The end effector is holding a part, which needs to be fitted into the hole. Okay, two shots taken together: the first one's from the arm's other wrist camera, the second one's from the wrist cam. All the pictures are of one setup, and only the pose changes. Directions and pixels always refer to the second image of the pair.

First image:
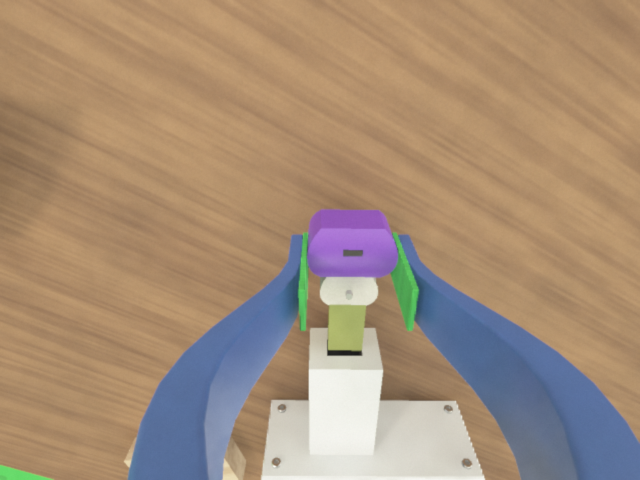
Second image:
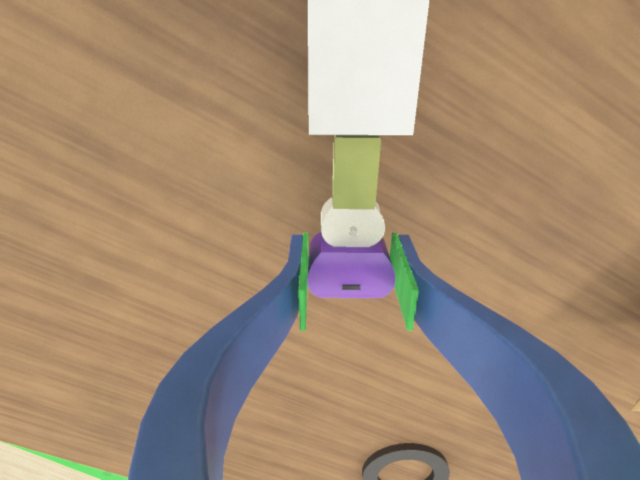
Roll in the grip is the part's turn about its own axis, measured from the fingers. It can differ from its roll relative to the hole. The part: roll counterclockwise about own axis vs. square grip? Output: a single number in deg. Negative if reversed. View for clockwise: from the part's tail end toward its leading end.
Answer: 0
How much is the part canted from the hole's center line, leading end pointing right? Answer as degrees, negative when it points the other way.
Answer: 0
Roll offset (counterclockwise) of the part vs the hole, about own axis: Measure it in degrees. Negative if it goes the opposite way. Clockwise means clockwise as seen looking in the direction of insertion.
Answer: 0
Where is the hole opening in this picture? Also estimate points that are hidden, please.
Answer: (357, 125)
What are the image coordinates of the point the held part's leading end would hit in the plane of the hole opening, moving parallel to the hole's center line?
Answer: (357, 125)
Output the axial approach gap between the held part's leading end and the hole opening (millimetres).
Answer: 2.5 mm

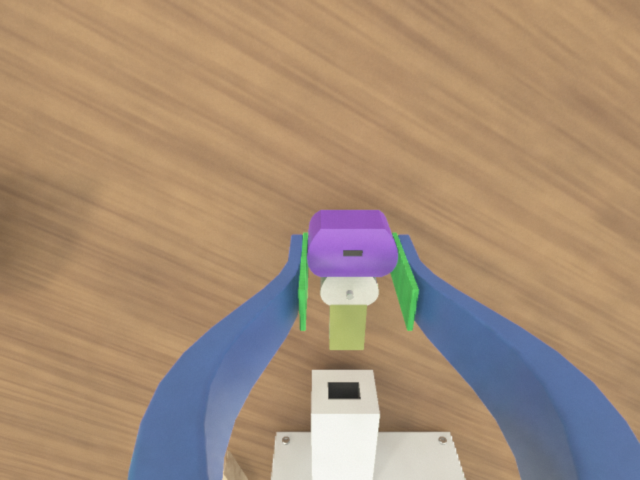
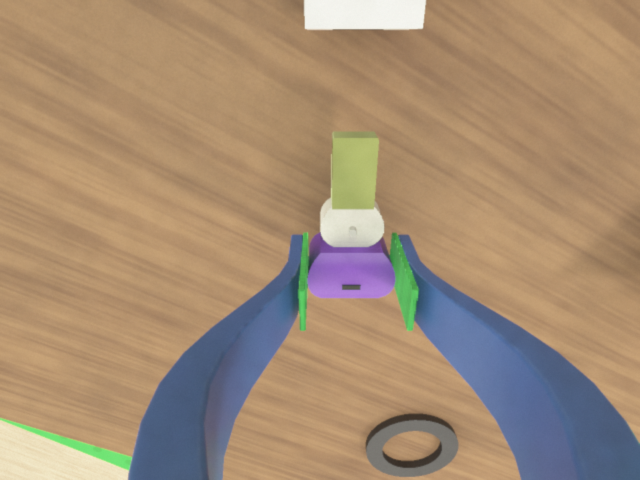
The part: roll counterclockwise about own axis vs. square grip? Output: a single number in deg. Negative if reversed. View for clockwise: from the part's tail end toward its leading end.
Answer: 0
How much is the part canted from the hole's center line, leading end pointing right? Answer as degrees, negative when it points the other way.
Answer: 0
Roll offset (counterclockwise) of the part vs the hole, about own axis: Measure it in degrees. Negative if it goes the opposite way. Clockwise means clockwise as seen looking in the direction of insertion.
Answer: 0
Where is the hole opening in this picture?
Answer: (359, 29)
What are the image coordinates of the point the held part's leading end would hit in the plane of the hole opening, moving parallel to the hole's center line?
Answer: (359, 29)
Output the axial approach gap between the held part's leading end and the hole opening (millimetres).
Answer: 26.2 mm

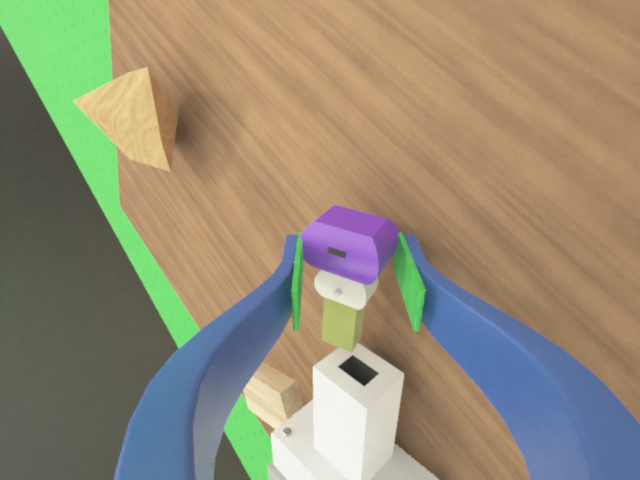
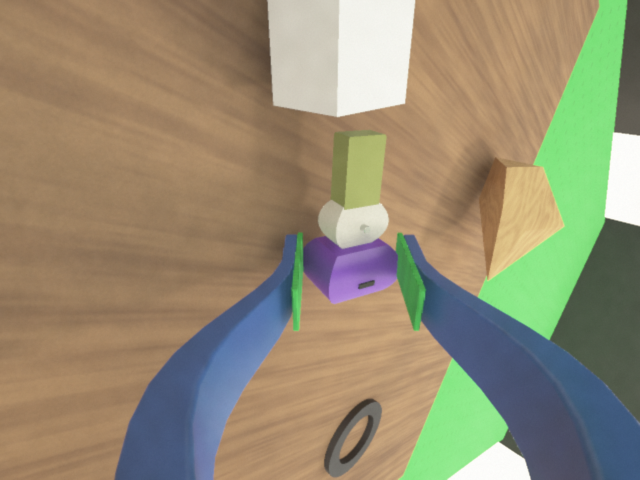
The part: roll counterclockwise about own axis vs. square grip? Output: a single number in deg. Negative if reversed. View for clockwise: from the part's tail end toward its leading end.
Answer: -29
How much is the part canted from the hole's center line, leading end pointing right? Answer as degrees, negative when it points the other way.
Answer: +2
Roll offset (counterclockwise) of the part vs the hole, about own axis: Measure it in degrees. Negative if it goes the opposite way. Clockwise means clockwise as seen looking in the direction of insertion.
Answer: +17
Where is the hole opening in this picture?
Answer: (340, 104)
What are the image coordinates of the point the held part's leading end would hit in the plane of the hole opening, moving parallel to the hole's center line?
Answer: (361, 100)
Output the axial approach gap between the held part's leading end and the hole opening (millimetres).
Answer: 8.9 mm

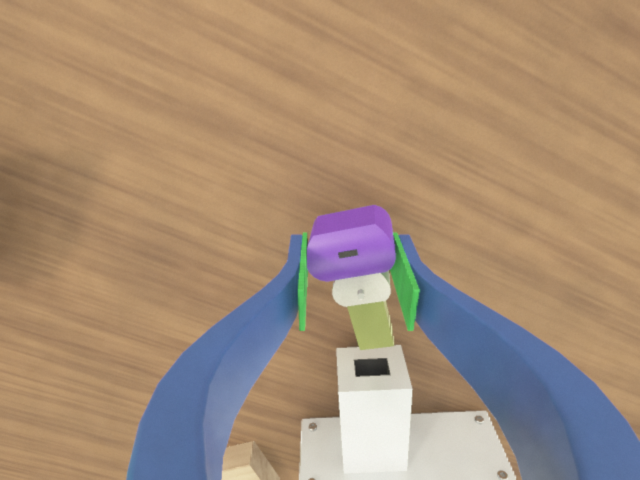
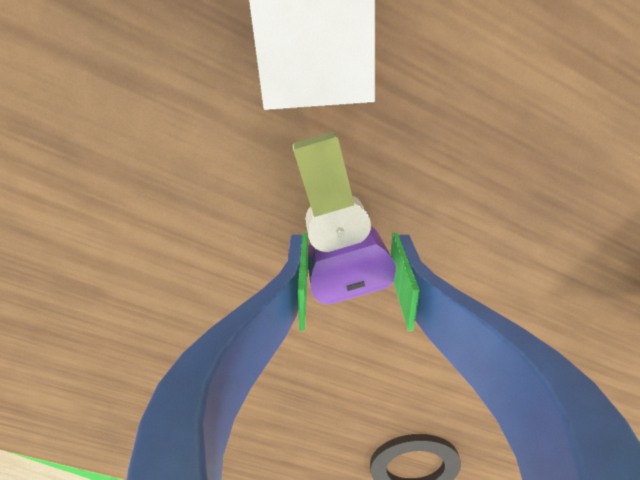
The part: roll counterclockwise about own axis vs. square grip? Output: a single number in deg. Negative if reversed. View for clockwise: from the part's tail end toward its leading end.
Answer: -6
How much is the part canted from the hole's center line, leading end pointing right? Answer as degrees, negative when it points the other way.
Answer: -11
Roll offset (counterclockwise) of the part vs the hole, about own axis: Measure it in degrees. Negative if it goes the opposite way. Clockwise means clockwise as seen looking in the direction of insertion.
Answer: -6
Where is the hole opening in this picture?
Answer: (319, 98)
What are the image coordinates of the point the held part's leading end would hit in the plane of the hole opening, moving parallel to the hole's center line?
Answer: (310, 98)
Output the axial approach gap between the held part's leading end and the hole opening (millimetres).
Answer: 11.3 mm
